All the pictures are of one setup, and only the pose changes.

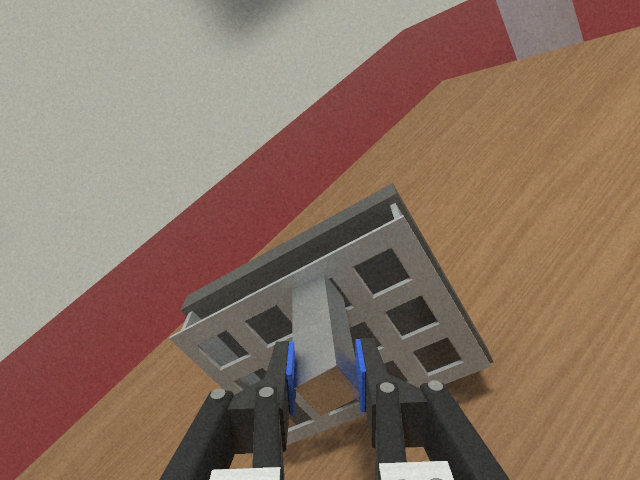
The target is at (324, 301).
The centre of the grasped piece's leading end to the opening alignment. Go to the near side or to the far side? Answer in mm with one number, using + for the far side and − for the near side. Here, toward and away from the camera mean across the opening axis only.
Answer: 5.7
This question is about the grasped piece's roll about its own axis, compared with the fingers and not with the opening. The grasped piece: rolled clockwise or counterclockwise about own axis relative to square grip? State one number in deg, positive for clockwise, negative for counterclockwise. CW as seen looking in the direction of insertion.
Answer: -31
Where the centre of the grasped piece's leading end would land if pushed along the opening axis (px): (318, 292)
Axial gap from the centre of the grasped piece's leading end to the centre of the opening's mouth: 1.1 mm

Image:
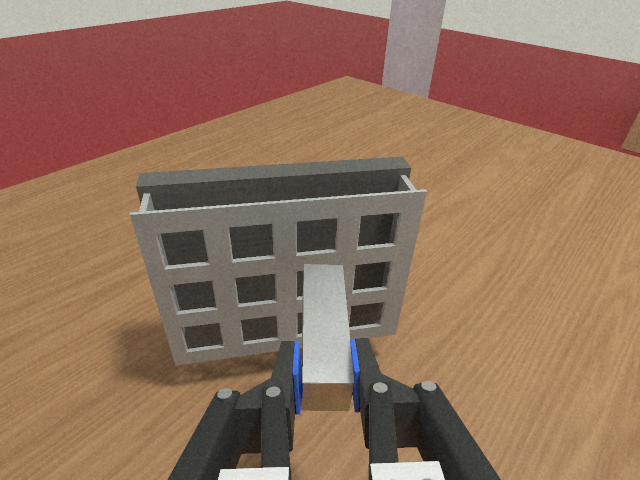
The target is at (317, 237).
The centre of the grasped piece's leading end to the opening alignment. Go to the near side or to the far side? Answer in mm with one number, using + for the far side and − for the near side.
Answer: -8.8
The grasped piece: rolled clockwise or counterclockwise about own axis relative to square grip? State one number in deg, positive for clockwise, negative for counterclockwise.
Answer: 5
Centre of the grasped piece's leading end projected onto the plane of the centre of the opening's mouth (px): (314, 251)
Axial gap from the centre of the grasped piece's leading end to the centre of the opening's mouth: 20.3 mm

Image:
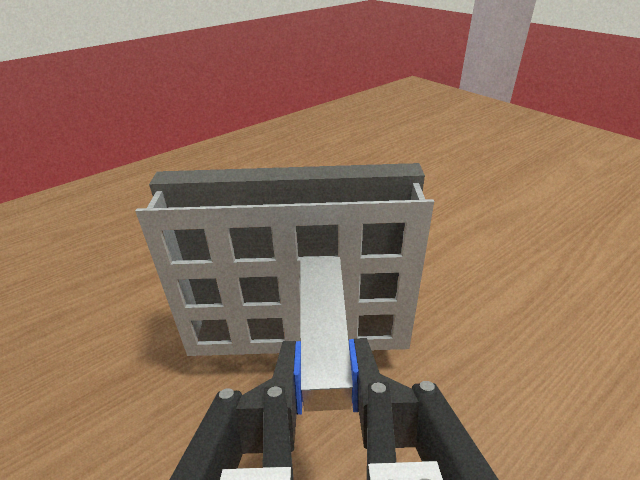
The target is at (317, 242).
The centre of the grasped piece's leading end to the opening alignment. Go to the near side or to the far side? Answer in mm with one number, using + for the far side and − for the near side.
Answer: -4.0
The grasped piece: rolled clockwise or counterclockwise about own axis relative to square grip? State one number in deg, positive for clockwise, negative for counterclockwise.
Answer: 0
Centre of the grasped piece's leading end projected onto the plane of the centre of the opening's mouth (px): (320, 249)
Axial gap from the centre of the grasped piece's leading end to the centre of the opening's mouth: 16.0 mm

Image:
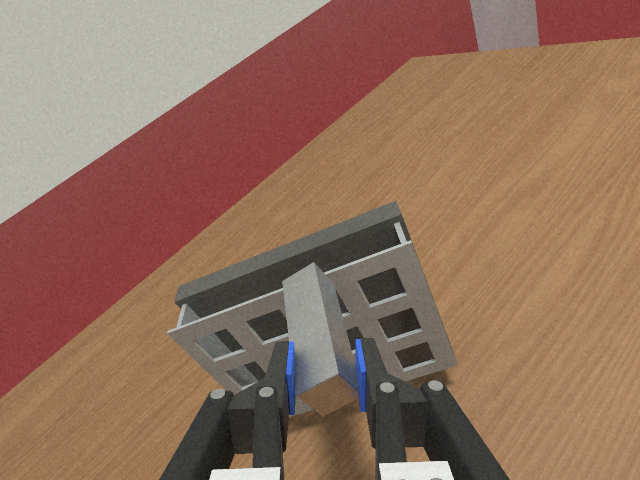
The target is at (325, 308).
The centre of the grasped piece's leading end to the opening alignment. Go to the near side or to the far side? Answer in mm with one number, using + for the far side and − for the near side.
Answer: 26.5
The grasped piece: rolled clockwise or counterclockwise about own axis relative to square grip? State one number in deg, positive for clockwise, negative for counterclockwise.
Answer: -31
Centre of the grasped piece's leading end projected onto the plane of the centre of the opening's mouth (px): (307, 272)
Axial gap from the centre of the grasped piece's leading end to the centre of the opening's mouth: 7.1 mm
